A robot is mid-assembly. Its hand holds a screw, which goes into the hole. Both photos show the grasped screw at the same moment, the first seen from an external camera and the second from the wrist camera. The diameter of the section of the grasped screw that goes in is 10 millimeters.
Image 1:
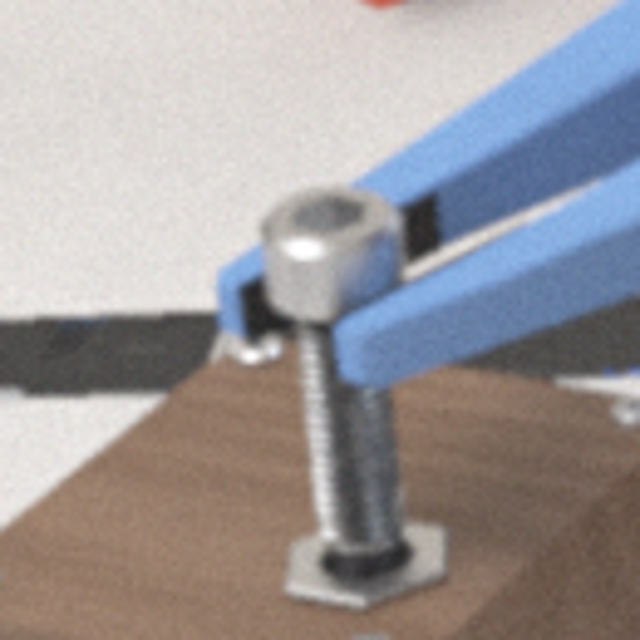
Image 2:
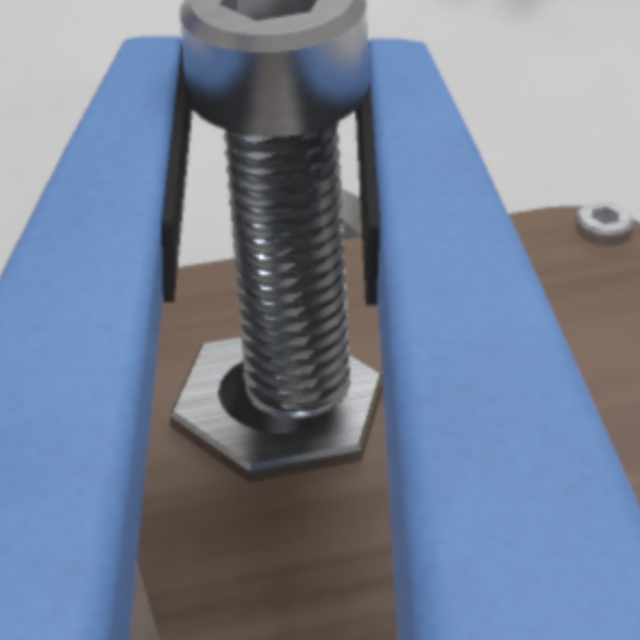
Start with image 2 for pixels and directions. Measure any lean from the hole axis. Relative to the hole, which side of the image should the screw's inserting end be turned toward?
Left

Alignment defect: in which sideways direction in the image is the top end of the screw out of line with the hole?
Left

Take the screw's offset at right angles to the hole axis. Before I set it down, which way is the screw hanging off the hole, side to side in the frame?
Right

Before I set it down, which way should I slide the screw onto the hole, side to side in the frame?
Left

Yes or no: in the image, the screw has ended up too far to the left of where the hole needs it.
No

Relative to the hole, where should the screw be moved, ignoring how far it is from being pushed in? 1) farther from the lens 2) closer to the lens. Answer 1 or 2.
1
